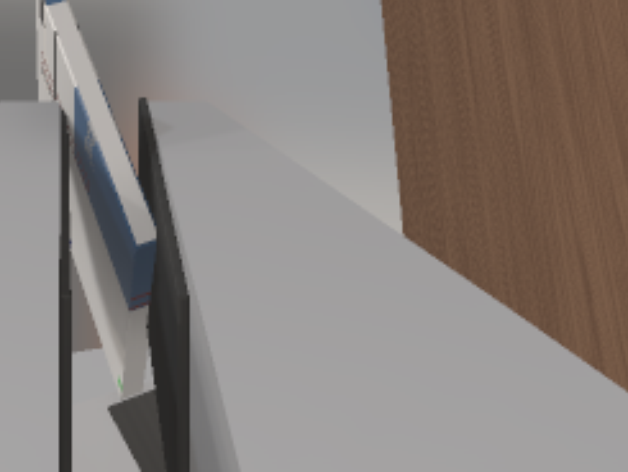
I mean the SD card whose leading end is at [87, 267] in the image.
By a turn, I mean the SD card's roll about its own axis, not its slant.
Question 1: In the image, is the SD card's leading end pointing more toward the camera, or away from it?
Away

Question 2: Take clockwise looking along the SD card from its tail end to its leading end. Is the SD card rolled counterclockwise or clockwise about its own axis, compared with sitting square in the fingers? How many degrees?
Counterclockwise, 18°
